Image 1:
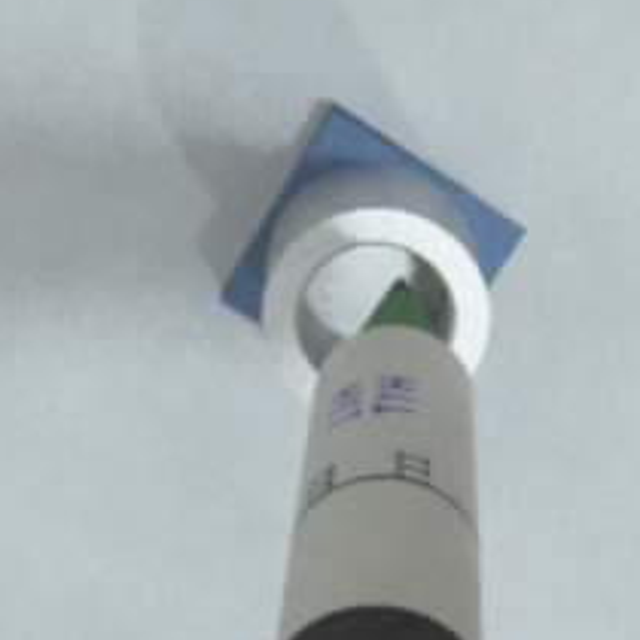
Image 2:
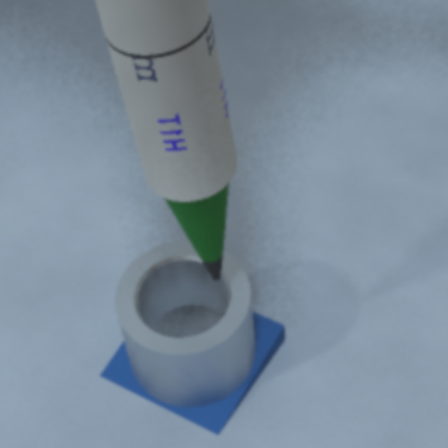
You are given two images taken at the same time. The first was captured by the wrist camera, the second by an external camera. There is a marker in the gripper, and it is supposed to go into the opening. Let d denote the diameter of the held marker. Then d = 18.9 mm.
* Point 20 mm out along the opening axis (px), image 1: (379, 369)
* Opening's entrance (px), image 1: (376, 320)
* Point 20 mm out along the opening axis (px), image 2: (173, 246)
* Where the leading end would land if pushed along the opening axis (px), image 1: (398, 260)
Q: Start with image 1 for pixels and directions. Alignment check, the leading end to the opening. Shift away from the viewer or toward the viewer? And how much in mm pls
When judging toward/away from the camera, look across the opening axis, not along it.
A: 8.7 mm away
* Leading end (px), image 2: (216, 277)
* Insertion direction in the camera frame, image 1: [-0.06, -0.46, 0.88]
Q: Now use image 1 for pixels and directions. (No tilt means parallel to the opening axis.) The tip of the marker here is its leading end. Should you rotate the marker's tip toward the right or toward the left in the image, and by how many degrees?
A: Toward the left, 3.5°
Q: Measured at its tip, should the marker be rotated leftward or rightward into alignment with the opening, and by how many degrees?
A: Leftward, 3.5°
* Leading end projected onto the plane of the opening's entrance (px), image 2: (220, 303)
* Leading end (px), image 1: (400, 284)
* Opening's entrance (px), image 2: (182, 295)
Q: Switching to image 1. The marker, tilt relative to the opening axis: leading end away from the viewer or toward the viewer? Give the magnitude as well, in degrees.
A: 3.4° toward
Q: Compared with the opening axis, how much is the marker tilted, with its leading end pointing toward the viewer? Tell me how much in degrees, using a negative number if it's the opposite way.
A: 3.4
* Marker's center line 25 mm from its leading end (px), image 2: (200, 205)
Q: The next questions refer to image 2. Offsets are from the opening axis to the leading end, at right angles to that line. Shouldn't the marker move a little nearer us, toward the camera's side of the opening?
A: No
